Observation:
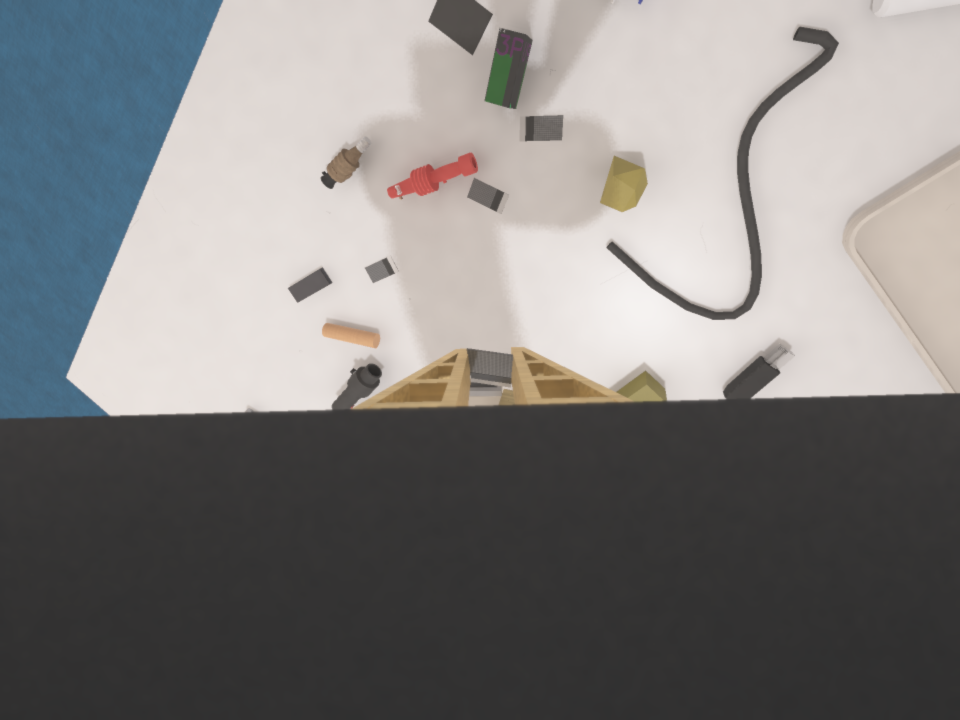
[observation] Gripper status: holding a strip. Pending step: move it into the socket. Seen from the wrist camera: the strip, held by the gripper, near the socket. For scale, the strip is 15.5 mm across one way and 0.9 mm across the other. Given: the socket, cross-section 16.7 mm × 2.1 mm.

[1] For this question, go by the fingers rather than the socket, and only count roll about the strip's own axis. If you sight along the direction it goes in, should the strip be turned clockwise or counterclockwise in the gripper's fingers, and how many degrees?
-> Counterclockwise, 11 degrees
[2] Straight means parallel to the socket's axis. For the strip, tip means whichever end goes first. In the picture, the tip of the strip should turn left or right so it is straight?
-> right
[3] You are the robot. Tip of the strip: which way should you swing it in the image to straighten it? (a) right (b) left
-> a
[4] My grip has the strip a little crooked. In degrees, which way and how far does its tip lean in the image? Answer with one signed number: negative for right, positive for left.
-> 4°
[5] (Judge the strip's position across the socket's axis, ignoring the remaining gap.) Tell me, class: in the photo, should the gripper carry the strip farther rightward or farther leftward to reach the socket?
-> It should carry it farther leftward.
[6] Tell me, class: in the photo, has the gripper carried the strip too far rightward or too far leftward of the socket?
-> It has carried it too far rightward.
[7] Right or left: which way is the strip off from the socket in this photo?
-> It's off to the right.
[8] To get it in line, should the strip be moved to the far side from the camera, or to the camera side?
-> To the far side from the camera, 3 mm.
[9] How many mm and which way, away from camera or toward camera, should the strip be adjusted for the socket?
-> 3 mm away from the camera.
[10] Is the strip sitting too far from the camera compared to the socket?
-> No
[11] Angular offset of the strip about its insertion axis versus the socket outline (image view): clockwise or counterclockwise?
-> clockwise
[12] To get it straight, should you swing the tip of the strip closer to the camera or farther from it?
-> closer
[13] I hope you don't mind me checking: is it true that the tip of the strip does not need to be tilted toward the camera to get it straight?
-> No
